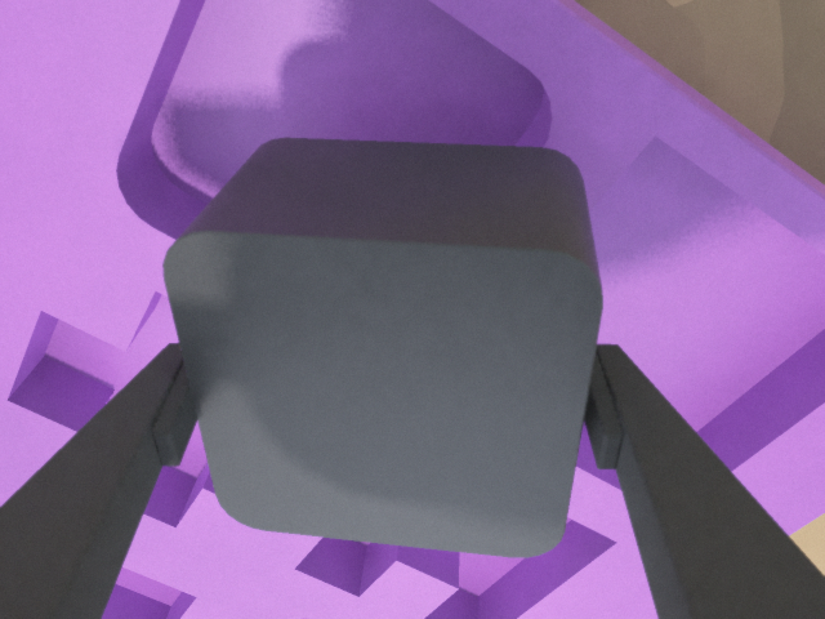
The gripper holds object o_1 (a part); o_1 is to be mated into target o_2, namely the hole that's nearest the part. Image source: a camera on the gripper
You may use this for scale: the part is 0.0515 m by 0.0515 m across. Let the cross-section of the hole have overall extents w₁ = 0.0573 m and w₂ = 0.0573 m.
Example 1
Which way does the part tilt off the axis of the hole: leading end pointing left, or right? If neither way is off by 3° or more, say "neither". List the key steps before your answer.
Leading end at [412, 291]
30 mm back along its center line: [381, 410]
If it were straight, that would be at [395, 412]
The difference has a component of 14.0 px left
At about 7.56 px/mm, that's 14.0 / 7.56 = 1.9 mm
Its rear end leans asin(1.9 / 30) = 4° that way, so its leading end points right
Answer: Right
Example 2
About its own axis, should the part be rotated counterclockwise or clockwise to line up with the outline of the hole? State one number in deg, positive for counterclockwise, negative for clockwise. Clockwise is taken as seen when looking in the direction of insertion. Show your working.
Across its leading end, its midline runs from [263, 281] to [569, 300]
Matched to the hole, that would run from [277, 208] to [536, 366]
So it's rolled about 33° counterclockwise
Answer: -33
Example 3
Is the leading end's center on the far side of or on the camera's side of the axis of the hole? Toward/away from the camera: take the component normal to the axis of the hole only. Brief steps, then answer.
Leading end at [412, 291], hole at [323, 155]
Gap along the axis ≈ 7.9 mm
Pushed straight in, it lands at [415, 267]
Its miss has a component of 82.3 px away from the camera
Scale that way ≈ 5.32 px/mm
Offset = 82.3 / 5.32 = 15.5 mm
Answer: Far side
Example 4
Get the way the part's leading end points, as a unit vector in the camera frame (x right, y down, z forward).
[0.14, -0.55, 0.82]
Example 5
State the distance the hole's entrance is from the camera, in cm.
11.6 cm
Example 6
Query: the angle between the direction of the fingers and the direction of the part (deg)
7°
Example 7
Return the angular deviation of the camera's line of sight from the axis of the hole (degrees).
24°
